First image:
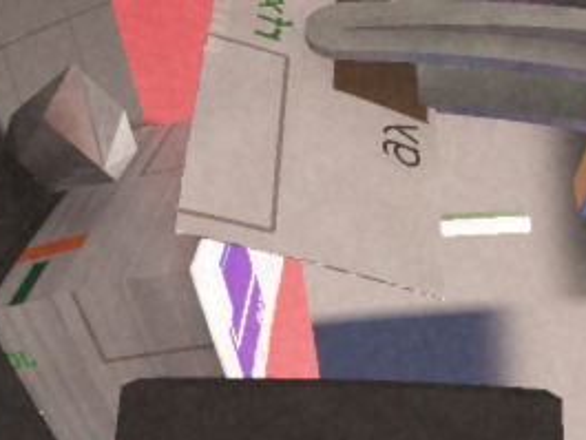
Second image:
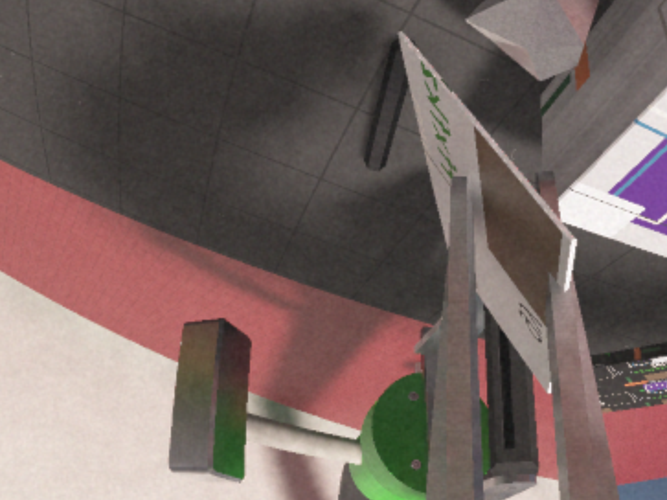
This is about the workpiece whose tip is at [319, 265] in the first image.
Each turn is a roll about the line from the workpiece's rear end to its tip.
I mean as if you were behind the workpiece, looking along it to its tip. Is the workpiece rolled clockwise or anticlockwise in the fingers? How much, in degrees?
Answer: anticlockwise, 30°
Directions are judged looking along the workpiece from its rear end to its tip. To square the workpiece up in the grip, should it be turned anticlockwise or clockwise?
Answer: clockwise
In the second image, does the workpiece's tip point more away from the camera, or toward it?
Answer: away
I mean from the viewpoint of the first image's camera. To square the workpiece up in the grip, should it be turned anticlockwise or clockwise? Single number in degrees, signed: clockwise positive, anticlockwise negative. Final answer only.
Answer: -30
